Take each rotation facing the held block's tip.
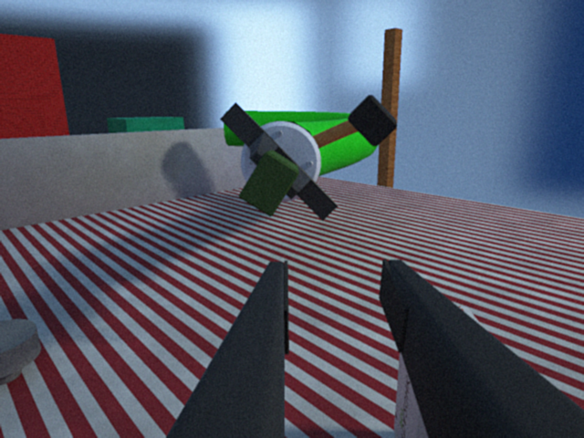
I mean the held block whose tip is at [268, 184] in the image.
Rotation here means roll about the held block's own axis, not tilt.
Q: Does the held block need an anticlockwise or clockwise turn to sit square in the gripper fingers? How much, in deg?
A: 13° clockwise
